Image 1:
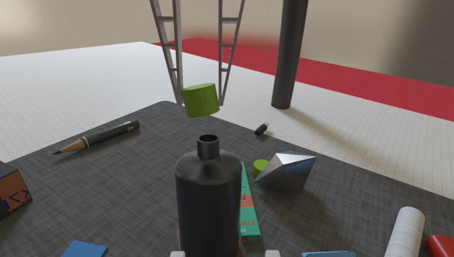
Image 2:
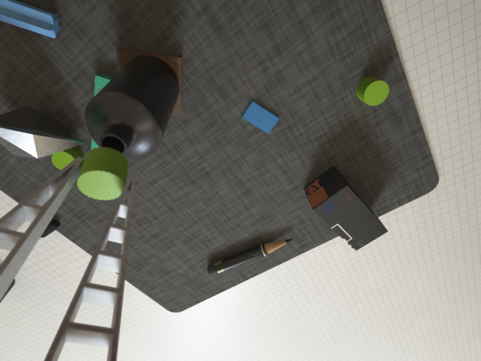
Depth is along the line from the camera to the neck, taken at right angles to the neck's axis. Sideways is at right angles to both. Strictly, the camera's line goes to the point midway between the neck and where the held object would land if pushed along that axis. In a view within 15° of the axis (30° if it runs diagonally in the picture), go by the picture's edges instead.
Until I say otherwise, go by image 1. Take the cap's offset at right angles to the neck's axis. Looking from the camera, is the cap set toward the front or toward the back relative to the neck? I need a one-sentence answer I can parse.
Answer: It is set toward the front.
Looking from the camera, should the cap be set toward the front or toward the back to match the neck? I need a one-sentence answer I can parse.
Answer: It should be set toward the back.
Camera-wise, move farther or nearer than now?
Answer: Farther
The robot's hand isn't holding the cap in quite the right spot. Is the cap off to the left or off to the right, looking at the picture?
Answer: It's off to the left.
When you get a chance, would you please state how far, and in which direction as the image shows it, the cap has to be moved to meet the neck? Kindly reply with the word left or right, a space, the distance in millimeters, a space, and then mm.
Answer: right 2.9 mm
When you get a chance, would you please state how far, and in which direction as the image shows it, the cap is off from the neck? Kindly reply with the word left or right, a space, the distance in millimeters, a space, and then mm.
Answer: left 2.9 mm
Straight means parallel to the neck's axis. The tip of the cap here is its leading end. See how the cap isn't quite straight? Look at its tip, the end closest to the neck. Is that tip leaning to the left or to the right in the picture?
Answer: Right
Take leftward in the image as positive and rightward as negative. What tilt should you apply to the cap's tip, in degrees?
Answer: 10°
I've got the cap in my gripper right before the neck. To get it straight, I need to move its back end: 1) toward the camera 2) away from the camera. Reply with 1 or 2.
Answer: 1
